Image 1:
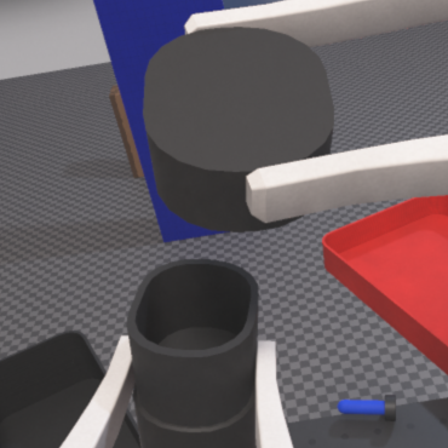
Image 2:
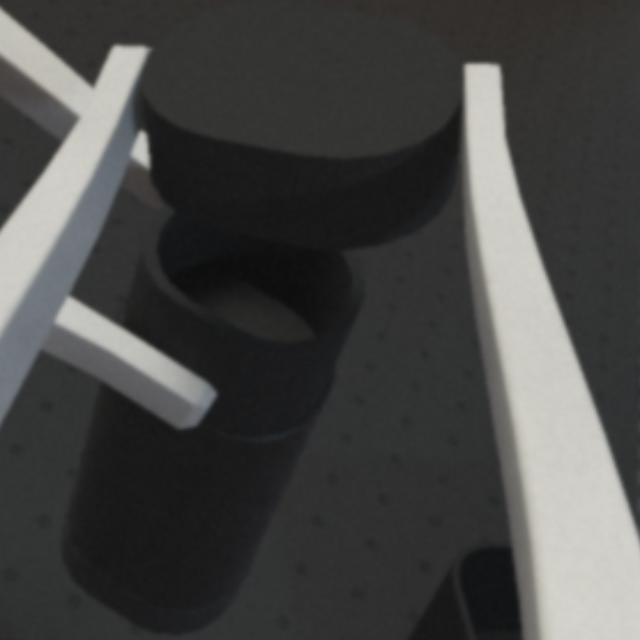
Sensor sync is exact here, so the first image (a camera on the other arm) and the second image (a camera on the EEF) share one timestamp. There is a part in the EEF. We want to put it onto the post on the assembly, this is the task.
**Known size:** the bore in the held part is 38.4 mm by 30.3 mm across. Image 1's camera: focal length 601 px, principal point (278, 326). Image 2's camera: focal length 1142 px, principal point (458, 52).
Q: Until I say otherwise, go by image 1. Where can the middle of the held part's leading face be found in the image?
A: (239, 155)
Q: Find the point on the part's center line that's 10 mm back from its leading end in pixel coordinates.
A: (238, 114)
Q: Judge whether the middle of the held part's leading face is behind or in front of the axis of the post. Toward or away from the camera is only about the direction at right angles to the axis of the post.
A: Behind
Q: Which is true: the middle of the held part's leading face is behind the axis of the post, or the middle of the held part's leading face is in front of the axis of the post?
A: Behind
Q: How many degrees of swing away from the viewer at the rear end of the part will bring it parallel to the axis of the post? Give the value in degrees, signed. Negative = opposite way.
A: +16
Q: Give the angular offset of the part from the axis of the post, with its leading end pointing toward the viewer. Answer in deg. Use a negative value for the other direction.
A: -16
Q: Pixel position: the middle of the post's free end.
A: (195, 303)
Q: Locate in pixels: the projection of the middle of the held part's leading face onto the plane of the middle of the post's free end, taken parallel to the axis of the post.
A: (239, 294)
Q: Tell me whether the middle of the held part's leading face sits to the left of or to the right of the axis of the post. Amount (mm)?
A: 10.6 mm right
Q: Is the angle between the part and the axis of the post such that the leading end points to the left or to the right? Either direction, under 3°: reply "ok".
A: ok
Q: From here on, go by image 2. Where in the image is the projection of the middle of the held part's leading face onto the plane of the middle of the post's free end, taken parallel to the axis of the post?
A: (249, 316)
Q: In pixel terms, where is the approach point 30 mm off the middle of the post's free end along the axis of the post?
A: (302, 135)
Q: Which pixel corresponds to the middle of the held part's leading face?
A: (306, 161)
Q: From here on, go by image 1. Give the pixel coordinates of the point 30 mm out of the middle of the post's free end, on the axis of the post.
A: (188, 187)
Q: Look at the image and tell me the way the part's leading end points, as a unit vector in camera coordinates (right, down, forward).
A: [-0.03, 0.55, 0.84]
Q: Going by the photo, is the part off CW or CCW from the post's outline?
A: It's off 10° CCW.
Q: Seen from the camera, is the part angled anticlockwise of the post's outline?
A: Yes
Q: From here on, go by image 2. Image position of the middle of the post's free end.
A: (256, 263)
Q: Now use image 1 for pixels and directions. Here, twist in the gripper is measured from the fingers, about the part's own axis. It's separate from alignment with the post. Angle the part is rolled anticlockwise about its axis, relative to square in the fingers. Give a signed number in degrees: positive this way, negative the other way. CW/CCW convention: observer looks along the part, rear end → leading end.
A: -13
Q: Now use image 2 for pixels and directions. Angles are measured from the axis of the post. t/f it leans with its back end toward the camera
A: false
